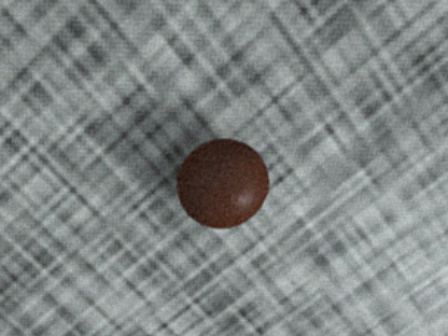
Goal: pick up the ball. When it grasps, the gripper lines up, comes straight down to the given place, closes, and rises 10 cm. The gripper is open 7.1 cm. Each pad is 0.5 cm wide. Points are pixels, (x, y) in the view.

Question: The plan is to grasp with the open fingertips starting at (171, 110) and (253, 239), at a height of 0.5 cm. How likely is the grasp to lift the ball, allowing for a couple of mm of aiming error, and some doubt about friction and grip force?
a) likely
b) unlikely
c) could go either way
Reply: a
